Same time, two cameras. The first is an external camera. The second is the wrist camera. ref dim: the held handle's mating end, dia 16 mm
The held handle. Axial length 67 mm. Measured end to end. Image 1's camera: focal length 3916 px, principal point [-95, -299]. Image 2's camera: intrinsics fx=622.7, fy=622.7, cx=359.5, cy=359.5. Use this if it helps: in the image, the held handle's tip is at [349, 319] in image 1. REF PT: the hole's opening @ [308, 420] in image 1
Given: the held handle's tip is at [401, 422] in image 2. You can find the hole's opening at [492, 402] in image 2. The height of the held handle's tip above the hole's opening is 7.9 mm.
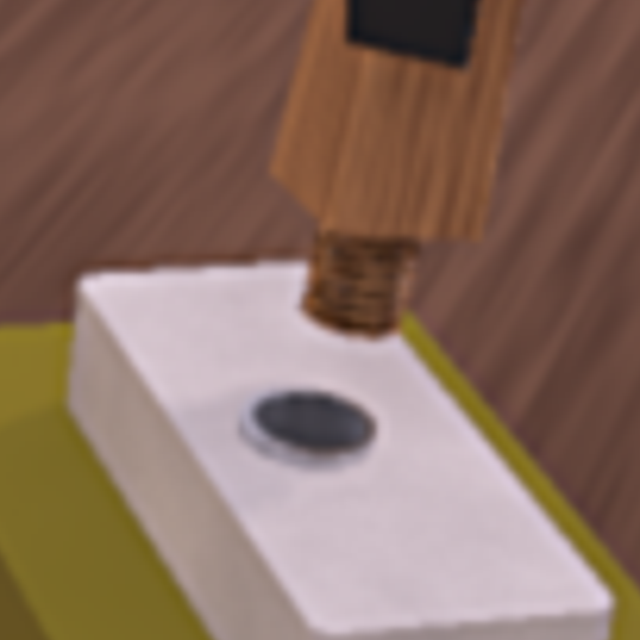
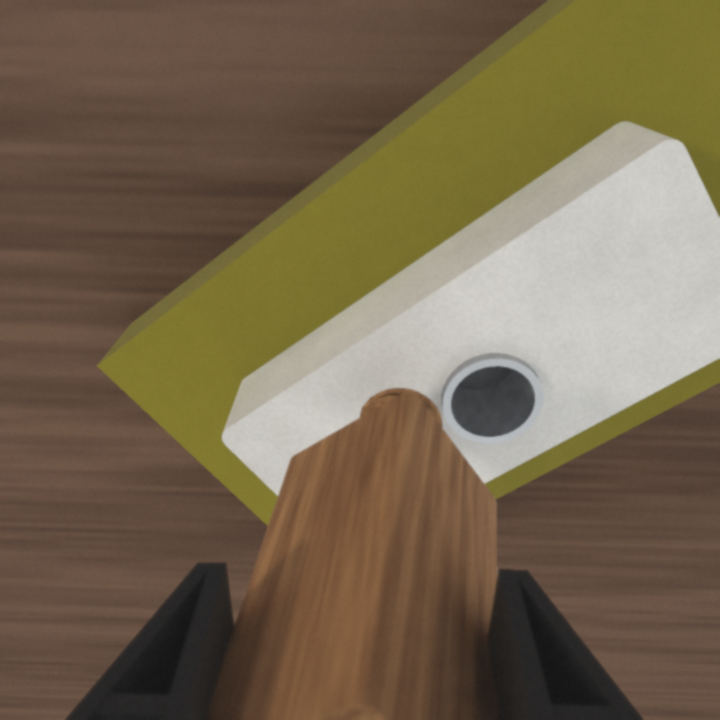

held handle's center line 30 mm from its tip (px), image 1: [390, 132]
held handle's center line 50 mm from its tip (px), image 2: [366, 646]
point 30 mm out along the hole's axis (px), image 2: [525, 505]
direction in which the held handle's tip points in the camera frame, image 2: [0.14, -0.42, 0.89]
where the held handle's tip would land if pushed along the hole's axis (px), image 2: [399, 400]
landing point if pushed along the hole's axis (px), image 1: [343, 367]
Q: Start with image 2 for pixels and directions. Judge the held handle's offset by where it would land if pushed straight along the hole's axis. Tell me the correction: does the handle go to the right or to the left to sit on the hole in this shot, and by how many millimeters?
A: To the right, 17.9 millimeters
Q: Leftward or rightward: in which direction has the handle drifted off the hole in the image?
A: Leftward
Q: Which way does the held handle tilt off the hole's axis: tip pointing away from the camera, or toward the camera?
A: away
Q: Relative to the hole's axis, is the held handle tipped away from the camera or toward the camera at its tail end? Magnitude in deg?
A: toward, 4°
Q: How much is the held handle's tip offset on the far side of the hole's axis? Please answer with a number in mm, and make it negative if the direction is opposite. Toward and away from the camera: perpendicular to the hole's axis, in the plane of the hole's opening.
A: -4.4
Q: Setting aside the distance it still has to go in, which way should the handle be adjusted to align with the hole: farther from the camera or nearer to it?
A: Farther
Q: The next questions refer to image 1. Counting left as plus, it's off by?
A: -4.0 mm
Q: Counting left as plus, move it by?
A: 4.0 mm
